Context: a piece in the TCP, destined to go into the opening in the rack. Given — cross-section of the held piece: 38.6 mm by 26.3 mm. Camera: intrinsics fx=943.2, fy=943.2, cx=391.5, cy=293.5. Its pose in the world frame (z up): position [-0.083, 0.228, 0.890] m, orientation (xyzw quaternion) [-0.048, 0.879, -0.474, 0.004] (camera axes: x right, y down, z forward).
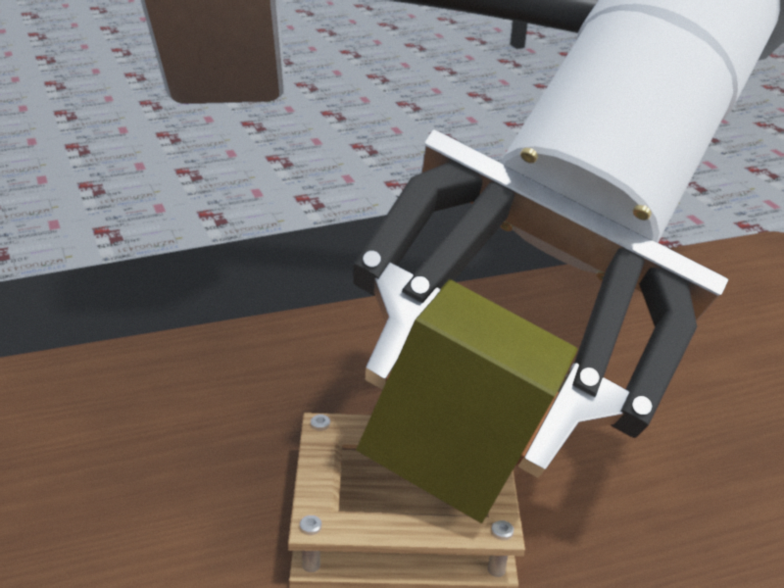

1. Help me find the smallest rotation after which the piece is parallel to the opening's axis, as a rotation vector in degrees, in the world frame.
[-3, 17, 0]
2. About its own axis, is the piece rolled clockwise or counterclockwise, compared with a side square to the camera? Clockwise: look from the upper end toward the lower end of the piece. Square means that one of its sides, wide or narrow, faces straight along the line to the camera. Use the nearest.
Clockwise
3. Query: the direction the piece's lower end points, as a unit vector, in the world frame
[0.30, 0.04, -0.95]
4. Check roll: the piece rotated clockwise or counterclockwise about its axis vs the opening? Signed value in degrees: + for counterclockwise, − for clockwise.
-24
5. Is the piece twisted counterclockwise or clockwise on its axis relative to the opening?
Clockwise
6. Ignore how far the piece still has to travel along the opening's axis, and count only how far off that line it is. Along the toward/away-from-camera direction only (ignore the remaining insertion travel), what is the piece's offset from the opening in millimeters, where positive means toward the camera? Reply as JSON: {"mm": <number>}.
{"mm": 4.2}
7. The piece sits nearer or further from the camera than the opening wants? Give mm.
Nearer, 4.2 mm.
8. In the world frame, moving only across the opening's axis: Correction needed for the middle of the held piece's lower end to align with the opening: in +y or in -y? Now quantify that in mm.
4.1 mm -y
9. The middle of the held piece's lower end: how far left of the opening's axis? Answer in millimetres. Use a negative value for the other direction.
-6.7
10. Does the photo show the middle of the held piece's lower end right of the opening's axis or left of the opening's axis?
Right
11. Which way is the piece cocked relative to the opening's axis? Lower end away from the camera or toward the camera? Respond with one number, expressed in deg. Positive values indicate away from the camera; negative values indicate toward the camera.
-3
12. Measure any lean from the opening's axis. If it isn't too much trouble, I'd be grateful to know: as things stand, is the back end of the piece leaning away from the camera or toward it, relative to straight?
Away
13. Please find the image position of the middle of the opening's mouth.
[408, 474]
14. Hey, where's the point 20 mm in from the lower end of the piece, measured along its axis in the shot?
[460, 409]
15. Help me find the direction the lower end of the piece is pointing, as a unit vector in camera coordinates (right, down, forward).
[-0.34, 0.80, 0.50]
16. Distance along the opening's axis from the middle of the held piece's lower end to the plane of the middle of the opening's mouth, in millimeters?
9.6 mm
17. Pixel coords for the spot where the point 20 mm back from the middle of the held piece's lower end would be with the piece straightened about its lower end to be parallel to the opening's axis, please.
[438, 406]
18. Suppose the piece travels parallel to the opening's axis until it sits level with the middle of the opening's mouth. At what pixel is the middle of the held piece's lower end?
[431, 487]
